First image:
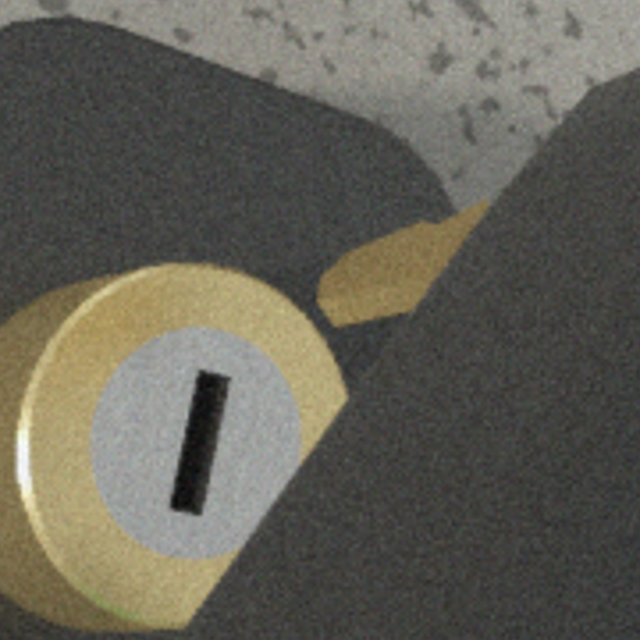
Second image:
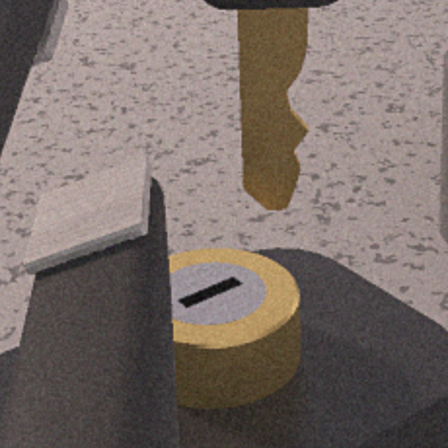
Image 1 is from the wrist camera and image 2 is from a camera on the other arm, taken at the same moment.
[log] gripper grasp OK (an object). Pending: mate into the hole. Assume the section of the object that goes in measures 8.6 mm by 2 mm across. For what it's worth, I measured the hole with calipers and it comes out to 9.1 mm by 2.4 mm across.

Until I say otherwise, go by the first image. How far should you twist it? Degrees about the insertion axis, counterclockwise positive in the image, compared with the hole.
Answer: +37

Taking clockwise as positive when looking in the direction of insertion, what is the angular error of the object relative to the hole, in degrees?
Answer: 37°

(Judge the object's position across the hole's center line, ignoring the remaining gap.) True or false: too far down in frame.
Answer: False

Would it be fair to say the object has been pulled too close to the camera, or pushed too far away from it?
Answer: pushed
